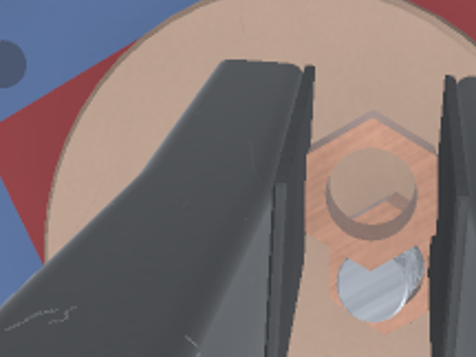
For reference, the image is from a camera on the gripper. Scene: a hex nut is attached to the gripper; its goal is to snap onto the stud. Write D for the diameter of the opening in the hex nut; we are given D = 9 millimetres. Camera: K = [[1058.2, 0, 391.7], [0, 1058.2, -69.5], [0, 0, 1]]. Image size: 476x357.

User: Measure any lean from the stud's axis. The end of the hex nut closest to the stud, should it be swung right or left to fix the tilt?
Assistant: It should be swung right.
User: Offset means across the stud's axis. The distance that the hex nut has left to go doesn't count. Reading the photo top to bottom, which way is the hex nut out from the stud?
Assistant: Toward the top
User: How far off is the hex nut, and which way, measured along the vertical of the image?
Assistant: 11.2 mm toward the top
